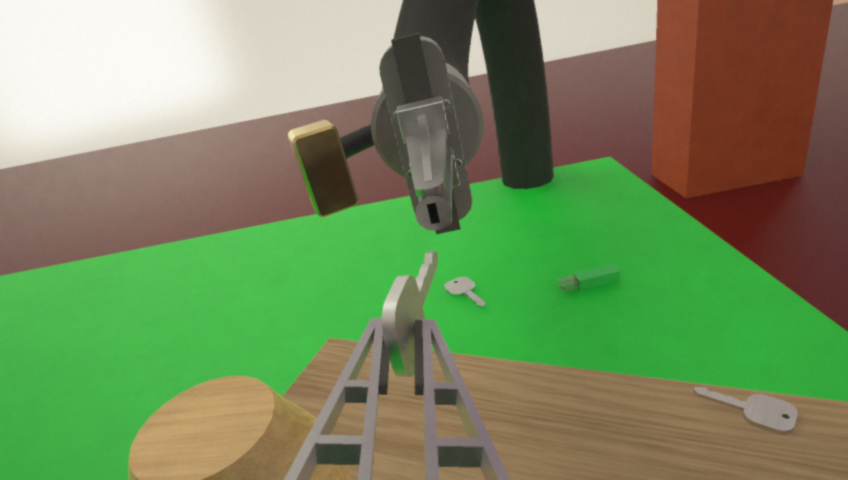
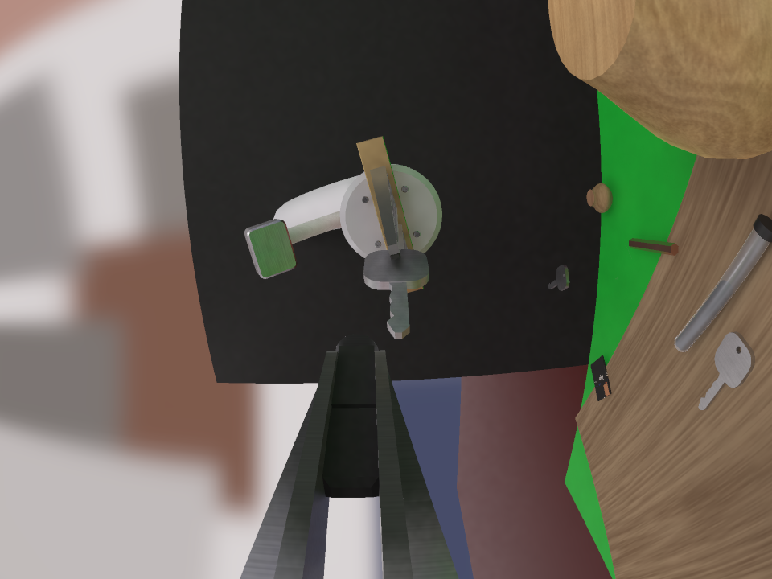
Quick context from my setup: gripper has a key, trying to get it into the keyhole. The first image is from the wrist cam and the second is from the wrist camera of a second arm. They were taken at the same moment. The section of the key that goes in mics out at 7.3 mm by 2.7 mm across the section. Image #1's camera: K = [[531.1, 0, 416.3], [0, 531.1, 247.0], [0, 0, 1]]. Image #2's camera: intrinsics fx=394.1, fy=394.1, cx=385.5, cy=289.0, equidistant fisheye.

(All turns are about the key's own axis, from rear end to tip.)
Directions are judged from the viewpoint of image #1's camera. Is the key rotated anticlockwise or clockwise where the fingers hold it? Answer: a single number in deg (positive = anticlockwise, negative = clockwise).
14
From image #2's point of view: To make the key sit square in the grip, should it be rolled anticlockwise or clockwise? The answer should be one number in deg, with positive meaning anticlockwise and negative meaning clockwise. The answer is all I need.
14
